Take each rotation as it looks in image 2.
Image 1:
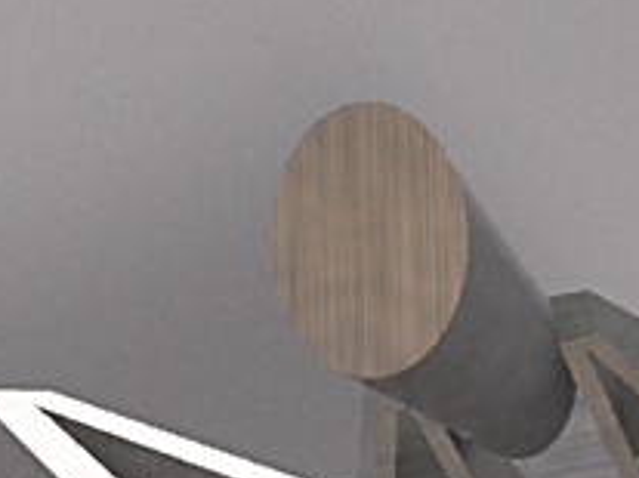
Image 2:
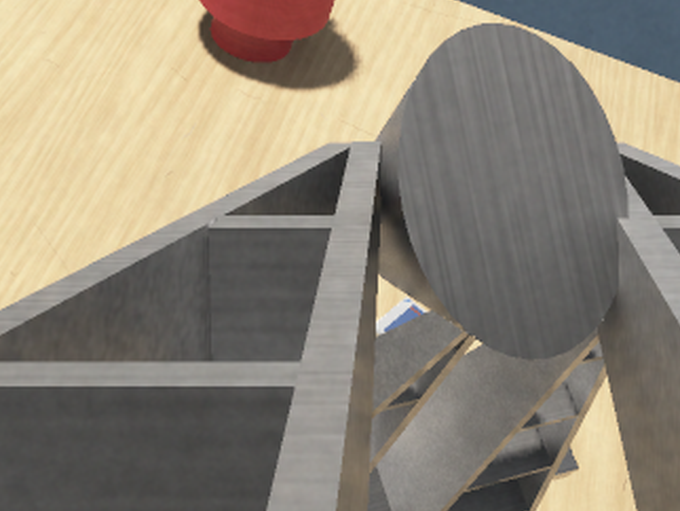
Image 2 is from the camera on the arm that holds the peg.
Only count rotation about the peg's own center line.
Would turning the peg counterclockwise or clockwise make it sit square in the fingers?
clockwise

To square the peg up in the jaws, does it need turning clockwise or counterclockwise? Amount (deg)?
clockwise, 11°
